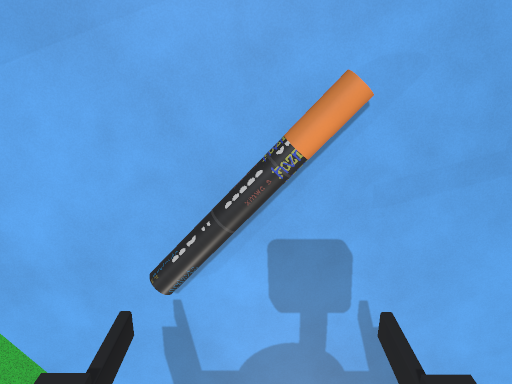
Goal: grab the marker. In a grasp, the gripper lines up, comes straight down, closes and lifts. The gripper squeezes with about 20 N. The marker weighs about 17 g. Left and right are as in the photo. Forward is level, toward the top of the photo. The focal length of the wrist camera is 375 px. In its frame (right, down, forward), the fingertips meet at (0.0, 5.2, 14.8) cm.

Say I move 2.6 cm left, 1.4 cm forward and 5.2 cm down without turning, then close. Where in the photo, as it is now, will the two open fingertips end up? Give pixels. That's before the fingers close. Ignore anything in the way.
(111, 234) and (300, 235)

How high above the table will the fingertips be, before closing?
0.5 cm

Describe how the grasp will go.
It's held firmly, and lifts cleanly.

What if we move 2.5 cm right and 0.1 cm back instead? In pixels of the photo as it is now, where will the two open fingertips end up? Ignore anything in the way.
(196, 325) and (441, 326)

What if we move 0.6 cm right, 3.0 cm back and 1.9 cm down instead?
(165, 350) and (373, 351)
